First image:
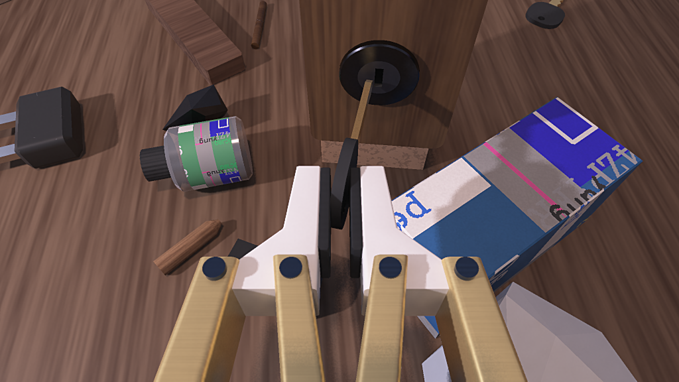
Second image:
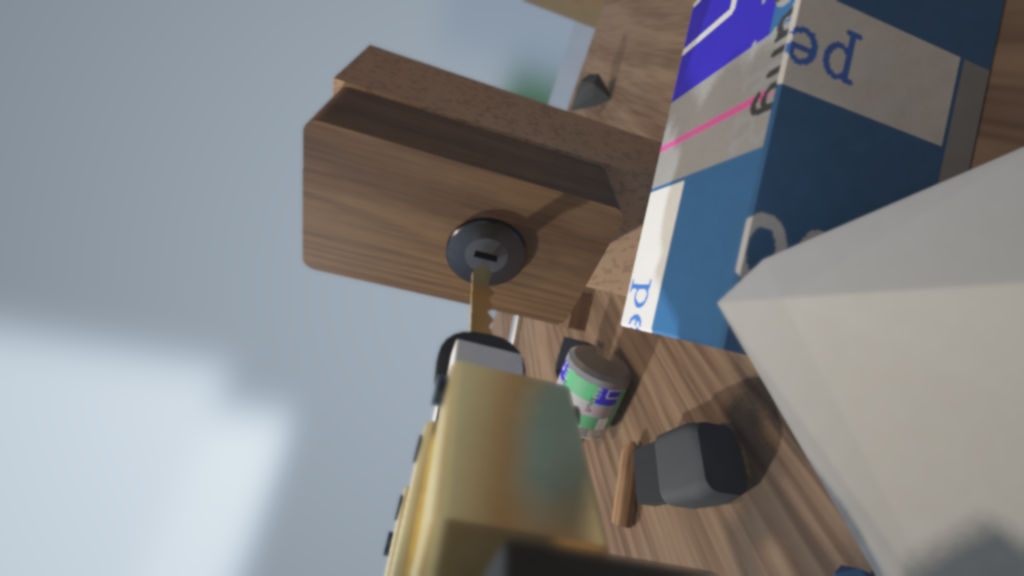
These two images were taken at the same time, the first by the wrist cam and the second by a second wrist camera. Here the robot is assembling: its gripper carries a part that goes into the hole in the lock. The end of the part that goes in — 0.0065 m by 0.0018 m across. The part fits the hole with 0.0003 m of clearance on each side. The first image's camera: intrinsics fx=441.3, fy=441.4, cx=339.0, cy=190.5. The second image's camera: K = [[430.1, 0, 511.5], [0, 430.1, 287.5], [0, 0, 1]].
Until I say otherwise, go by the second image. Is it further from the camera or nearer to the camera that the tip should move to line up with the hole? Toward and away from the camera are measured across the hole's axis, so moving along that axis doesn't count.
Nearer

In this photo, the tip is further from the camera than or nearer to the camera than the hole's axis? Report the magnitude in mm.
Further, 2.5 mm

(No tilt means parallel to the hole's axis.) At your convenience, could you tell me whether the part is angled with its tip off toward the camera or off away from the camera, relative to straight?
Toward

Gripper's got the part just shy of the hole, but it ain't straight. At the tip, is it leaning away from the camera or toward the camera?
Toward

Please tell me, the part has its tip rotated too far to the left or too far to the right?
Too far to the left.

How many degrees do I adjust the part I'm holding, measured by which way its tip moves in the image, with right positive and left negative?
2°

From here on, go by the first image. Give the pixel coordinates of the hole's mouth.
(378, 77)

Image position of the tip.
(369, 82)

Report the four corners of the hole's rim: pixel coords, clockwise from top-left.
(375, 68), (383, 68), (381, 87), (373, 86)

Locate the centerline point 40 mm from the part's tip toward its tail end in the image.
(340, 200)

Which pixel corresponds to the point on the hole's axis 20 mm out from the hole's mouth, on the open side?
(375, 129)

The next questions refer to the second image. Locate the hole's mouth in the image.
(486, 256)

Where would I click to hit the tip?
(483, 267)

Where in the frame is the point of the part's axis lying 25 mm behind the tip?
(481, 337)

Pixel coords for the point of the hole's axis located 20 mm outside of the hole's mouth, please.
(483, 302)

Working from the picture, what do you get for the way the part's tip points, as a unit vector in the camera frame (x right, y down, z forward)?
[-0.03, -0.75, 0.66]

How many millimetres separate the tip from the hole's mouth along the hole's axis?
2.2 mm

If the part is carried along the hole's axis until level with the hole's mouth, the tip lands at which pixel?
(483, 262)

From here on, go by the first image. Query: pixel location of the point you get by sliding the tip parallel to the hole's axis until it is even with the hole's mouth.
(370, 77)

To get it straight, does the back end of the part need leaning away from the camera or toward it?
Toward the camera

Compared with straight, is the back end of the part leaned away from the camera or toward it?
Away from the camera
